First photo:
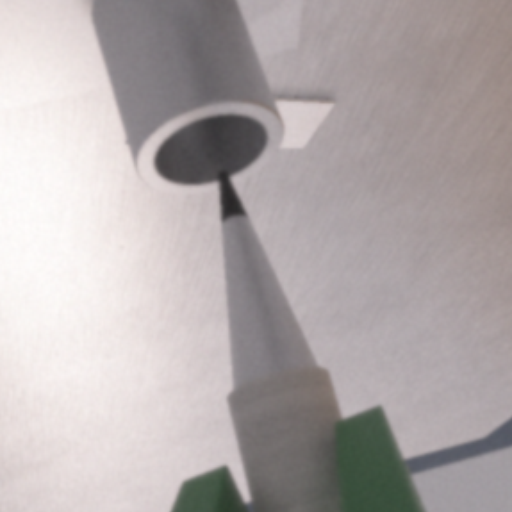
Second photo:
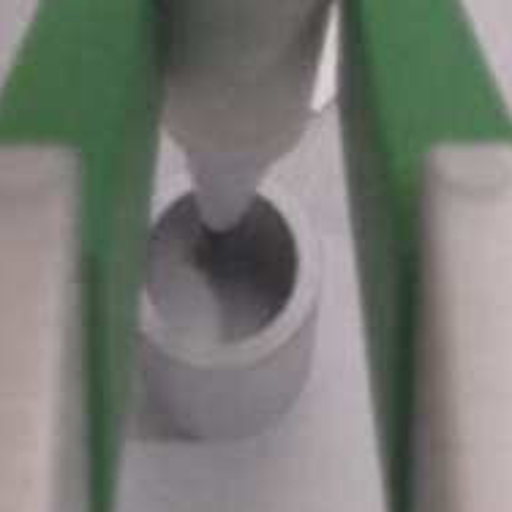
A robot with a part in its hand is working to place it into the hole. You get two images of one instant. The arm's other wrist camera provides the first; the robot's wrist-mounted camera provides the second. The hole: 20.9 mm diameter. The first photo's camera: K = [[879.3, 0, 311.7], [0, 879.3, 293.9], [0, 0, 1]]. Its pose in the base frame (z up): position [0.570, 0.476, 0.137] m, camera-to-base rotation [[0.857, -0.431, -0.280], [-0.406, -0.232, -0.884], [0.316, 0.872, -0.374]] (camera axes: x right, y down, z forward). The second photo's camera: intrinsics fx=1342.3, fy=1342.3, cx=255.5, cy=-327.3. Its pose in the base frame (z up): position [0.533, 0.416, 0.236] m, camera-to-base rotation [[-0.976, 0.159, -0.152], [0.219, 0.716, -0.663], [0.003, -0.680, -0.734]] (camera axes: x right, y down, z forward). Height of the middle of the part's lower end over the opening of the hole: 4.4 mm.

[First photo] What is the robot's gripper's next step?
Tilt the part's rear end 3.6 degrees right and 2.3 degrees closer to the camera, pivoting on its leading end. Then slide it straight in.
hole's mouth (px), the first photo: (211, 151)
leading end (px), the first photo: (222, 173)
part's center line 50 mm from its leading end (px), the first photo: (294, 449)
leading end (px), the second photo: (216, 241)
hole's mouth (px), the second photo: (220, 260)
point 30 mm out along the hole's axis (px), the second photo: (216, 168)
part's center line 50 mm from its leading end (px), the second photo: (240, 50)
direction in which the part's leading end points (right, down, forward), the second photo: [-0.07, 0.70, 0.71]
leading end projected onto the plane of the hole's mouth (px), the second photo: (217, 253)
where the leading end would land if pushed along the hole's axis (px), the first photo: (215, 152)
